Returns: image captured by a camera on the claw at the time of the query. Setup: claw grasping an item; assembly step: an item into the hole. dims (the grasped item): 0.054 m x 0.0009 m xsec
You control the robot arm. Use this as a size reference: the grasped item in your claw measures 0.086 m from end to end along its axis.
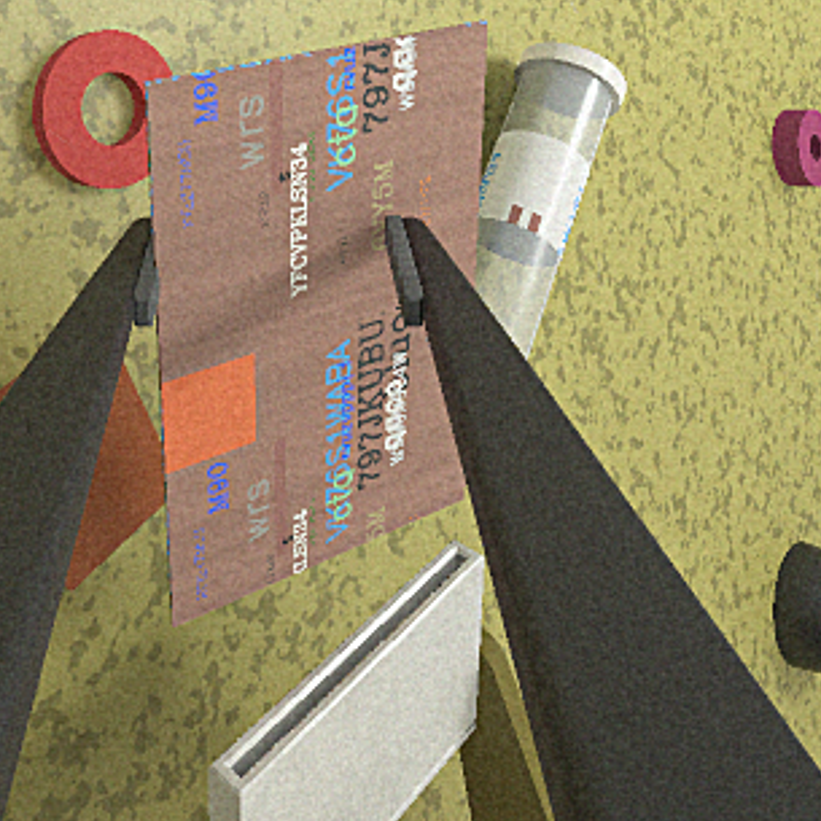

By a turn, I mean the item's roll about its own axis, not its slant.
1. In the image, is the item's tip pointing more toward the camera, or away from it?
away
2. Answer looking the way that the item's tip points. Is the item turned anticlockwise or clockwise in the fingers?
anticlockwise
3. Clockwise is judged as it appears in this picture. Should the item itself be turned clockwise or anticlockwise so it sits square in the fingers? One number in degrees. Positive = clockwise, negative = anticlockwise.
28
